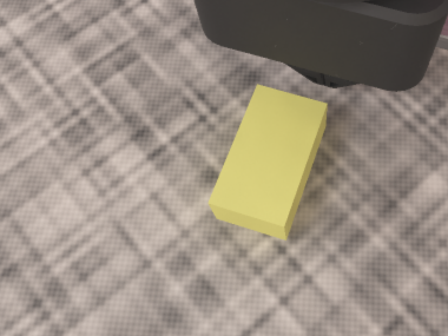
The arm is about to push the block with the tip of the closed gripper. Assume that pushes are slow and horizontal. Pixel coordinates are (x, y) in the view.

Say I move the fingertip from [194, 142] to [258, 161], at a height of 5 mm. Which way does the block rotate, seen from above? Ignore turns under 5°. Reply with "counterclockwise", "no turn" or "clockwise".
no turn
